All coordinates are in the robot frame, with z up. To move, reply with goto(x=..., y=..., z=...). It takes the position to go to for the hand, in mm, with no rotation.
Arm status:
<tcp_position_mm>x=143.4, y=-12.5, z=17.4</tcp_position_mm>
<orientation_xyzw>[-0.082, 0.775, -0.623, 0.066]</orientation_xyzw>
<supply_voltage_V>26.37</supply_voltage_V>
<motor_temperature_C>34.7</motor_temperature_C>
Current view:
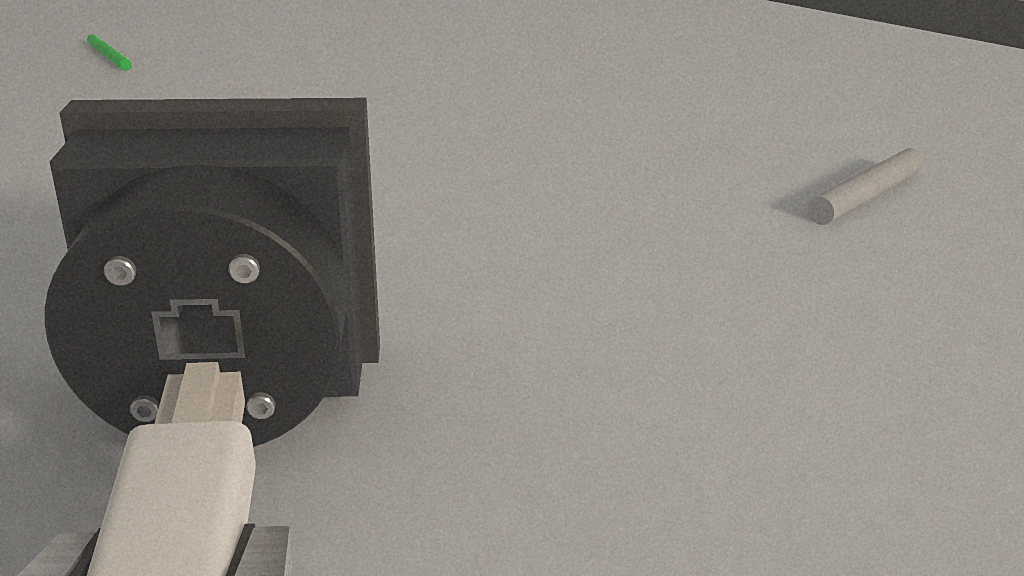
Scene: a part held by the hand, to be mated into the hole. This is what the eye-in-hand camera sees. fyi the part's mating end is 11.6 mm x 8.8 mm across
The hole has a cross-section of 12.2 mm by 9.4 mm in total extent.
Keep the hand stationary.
goto(x=143.4, y=-12.5, z=17.4)
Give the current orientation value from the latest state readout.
[-0.082, 0.775, -0.623, 0.066]
